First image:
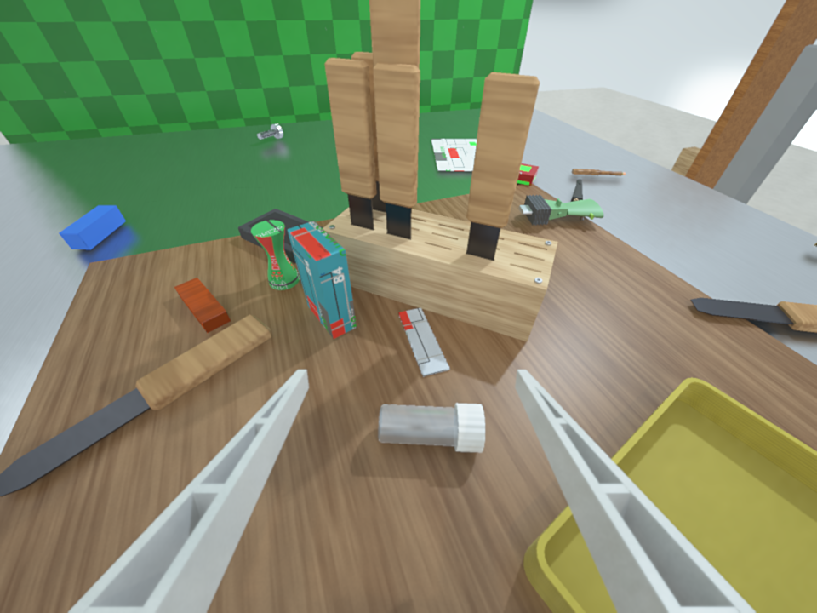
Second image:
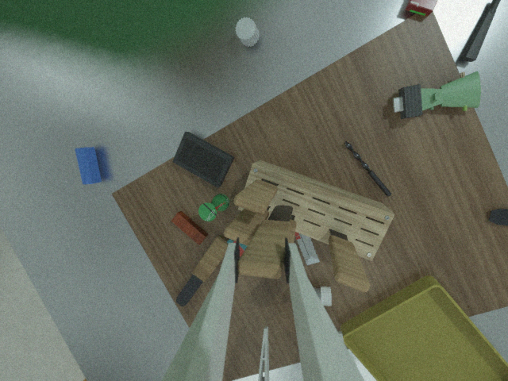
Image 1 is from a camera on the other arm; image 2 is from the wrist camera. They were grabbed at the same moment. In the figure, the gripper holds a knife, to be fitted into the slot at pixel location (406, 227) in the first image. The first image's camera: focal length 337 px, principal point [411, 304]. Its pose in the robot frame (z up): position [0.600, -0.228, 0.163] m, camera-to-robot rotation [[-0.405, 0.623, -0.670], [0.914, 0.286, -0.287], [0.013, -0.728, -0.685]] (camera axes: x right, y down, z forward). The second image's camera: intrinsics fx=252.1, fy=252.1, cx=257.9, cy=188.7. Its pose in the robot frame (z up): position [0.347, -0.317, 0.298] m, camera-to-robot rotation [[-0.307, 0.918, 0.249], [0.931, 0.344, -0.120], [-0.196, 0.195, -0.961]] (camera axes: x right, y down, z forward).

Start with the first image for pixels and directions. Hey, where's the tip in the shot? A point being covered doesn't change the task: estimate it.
[399, 206]
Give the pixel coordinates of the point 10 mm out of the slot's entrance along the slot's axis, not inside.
[406, 213]
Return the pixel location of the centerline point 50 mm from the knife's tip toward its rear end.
[397, 123]
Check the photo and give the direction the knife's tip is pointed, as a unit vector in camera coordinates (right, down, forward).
[0.00, 0.73, 0.68]
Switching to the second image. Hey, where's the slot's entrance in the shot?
[290, 202]
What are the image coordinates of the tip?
[284, 205]
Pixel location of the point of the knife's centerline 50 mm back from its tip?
[278, 221]
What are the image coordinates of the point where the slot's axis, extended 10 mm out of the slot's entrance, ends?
[290, 205]
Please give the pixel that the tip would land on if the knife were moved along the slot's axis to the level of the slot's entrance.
[286, 202]
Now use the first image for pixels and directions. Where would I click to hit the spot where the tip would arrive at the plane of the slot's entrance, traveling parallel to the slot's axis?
[399, 226]
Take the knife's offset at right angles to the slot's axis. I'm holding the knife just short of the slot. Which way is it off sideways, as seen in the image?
Left.
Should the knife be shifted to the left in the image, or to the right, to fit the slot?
It should be shifted to the right.
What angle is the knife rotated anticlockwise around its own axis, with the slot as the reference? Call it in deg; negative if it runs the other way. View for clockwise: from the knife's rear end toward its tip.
17.6
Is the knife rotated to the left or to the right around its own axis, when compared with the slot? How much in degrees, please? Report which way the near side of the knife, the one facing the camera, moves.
Right, 17.6 degrees
